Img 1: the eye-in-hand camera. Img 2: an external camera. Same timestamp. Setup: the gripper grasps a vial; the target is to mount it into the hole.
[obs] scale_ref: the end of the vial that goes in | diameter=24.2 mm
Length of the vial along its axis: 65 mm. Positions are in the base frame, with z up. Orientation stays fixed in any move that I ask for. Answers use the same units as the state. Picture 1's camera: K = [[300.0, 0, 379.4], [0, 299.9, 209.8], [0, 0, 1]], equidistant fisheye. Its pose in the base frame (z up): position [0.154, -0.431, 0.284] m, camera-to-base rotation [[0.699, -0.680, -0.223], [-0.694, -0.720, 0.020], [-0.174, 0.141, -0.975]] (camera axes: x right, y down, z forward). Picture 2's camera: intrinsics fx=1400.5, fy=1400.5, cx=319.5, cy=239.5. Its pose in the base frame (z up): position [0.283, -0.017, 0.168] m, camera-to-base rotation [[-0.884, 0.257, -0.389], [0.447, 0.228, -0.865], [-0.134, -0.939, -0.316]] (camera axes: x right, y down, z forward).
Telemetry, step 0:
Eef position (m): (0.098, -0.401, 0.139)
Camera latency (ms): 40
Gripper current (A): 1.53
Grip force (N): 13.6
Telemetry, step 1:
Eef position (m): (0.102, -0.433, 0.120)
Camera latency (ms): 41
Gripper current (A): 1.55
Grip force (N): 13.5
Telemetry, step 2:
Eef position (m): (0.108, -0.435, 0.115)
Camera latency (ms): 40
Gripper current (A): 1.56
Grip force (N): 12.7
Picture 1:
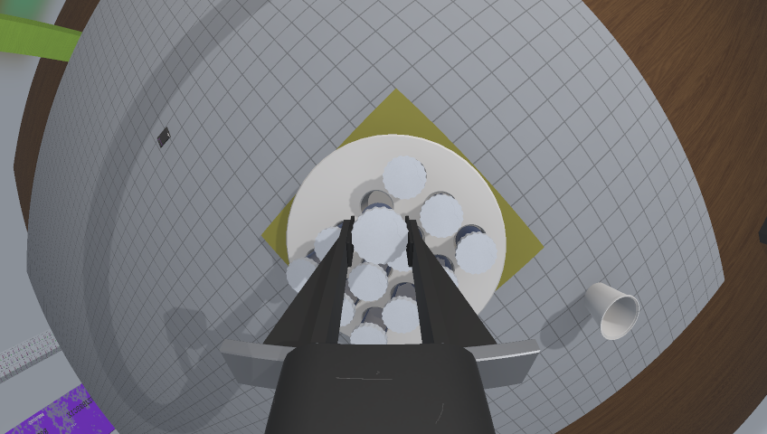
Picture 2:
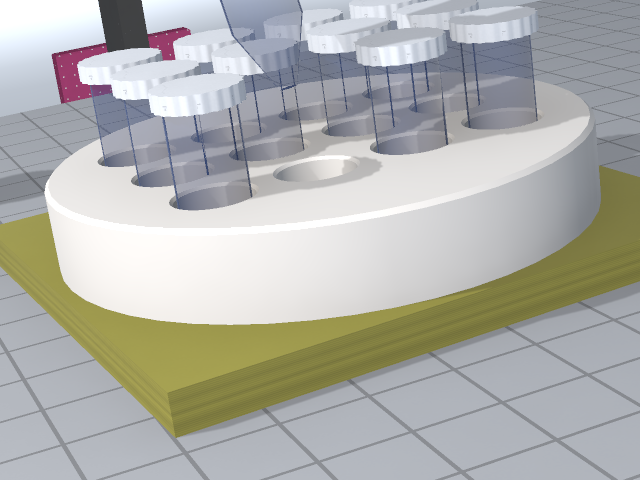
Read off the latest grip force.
12.7 N

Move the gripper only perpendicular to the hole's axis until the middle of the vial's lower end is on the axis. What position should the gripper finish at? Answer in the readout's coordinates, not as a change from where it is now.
(0.105, -0.429, 0.115)

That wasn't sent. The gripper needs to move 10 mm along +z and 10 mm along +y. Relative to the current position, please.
(0.000, 0.010, 0.010)

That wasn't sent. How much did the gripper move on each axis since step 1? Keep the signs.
(0.006, -0.002, -0.005)

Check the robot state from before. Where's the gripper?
(0.108, -0.435, 0.115)
